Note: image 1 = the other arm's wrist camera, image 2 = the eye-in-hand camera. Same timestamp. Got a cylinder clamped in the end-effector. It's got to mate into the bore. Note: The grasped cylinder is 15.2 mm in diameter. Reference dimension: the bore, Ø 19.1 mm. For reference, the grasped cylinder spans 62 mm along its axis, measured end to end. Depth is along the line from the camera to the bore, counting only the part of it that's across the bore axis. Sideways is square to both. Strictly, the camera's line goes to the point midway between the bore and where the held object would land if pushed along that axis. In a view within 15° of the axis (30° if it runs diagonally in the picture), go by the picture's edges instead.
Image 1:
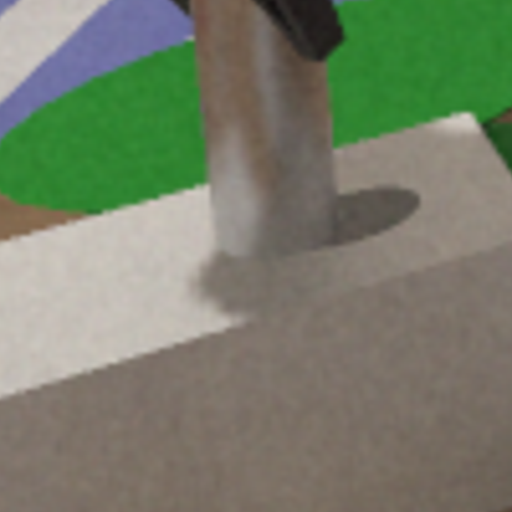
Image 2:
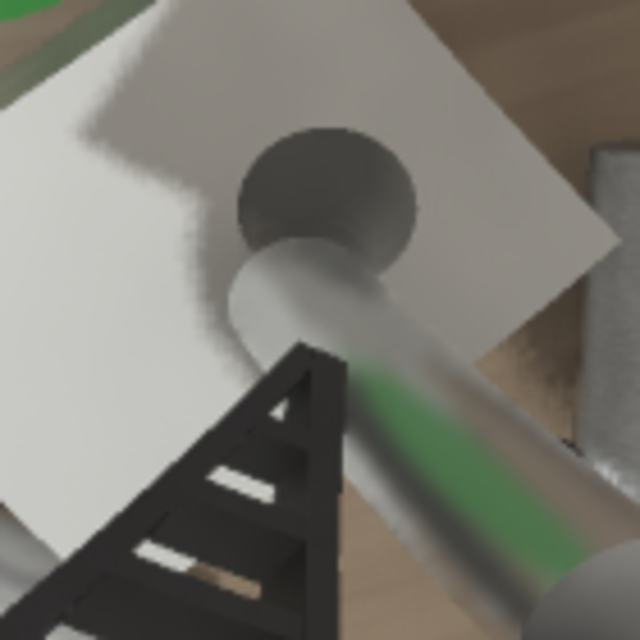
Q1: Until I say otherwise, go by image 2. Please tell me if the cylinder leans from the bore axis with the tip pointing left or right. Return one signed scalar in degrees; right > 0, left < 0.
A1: -9

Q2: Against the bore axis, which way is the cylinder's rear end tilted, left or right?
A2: right

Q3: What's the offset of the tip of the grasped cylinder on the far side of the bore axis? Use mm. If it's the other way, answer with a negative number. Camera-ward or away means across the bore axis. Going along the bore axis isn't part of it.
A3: +7.2

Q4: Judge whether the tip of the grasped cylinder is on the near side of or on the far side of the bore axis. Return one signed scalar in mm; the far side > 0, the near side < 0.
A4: +7.2

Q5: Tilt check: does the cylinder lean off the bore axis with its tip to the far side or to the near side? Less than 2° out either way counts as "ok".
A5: near side

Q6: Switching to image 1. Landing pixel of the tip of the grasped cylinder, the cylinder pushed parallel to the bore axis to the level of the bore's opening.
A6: (282, 250)

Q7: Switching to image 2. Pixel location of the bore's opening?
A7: (328, 210)

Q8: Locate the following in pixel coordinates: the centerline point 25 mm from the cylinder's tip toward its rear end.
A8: (395, 405)

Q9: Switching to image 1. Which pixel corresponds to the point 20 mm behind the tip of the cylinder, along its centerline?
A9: (264, 89)

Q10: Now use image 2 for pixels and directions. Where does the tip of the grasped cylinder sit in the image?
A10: (299, 299)

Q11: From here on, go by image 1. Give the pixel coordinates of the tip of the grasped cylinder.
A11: (277, 225)

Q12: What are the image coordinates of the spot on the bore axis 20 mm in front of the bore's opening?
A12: (316, 76)

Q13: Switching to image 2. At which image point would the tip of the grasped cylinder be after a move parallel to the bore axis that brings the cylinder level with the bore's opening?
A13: (295, 289)

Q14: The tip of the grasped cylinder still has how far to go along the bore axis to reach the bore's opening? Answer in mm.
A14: 3.5 mm

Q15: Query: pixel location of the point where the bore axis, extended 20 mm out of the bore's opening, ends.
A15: (360, 263)

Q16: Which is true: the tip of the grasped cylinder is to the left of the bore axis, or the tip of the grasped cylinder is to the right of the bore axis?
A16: left

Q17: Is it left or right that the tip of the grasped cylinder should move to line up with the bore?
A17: right

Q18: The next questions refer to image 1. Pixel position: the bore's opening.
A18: (346, 218)

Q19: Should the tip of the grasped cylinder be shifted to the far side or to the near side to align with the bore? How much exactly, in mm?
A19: 5.4 mm to the far side
